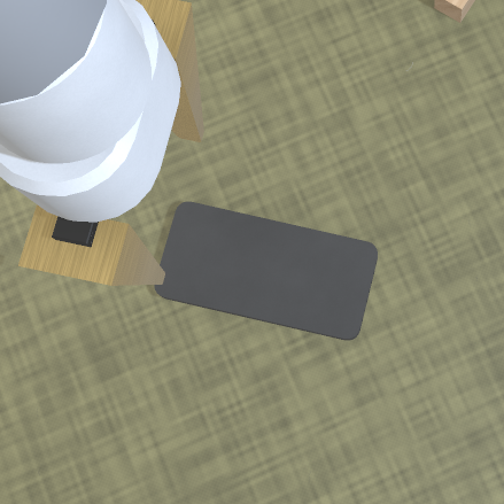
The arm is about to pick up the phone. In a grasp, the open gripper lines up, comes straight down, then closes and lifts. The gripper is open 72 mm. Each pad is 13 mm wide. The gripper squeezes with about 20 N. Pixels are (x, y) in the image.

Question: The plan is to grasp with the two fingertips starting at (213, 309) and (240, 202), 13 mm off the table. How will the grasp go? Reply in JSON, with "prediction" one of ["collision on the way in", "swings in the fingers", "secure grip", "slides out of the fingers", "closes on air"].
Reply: {"prediction": "closes on air"}
